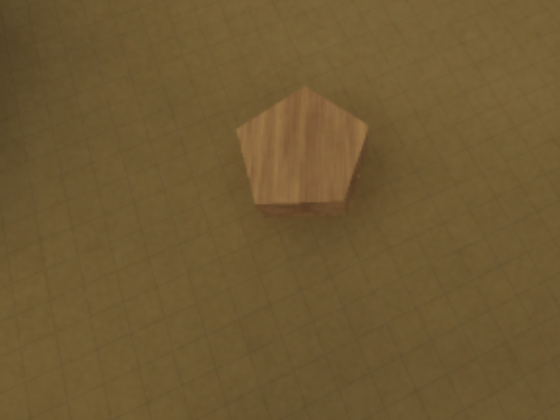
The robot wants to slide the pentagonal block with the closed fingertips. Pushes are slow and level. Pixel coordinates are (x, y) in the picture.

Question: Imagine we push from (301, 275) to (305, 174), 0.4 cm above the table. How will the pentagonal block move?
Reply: It slides along with almost no turn.
